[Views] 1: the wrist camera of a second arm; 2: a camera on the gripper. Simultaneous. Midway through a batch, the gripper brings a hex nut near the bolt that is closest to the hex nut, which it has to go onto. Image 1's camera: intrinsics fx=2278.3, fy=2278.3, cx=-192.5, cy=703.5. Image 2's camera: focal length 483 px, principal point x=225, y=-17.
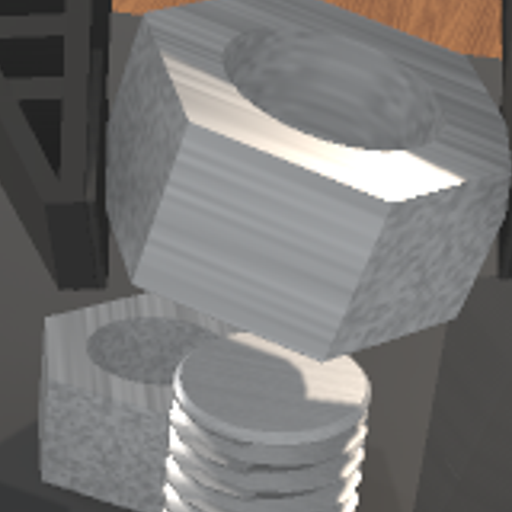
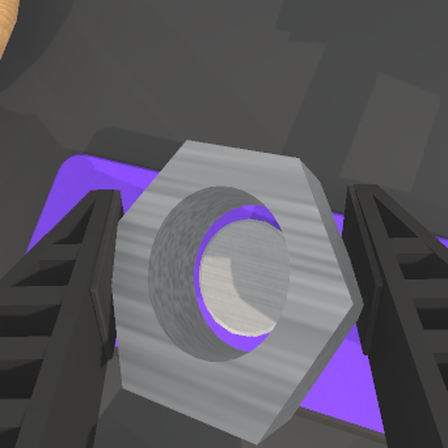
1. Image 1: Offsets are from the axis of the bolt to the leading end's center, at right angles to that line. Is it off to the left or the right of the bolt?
left
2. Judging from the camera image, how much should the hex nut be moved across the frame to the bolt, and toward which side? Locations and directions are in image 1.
1.6 mm toward the right
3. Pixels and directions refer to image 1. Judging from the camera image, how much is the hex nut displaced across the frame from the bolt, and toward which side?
1.6 mm toward the left
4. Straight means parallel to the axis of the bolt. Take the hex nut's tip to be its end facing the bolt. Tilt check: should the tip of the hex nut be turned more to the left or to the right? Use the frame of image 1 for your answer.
right
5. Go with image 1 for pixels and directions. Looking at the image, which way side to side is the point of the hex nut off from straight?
Left
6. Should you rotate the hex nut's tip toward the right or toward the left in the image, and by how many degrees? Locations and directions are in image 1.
Toward the right, 14°
